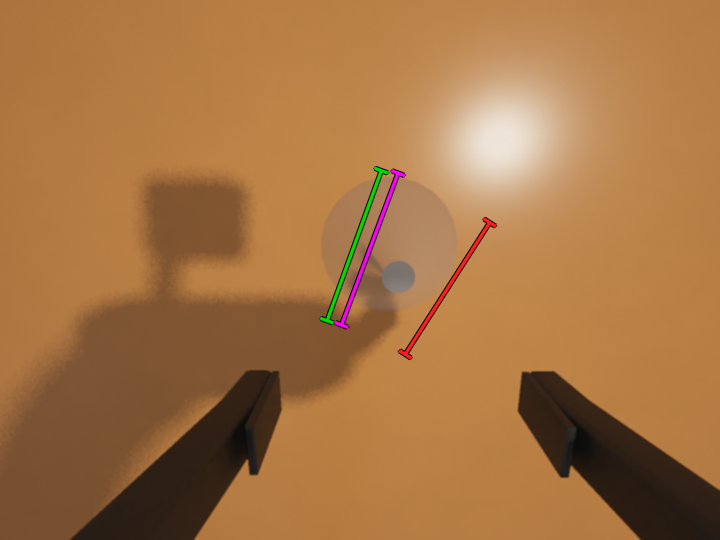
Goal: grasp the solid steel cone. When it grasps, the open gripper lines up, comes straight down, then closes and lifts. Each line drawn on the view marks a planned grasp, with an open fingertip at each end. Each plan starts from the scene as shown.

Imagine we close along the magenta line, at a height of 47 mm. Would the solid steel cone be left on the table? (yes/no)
yes

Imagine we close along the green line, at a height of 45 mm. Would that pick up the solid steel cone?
No.
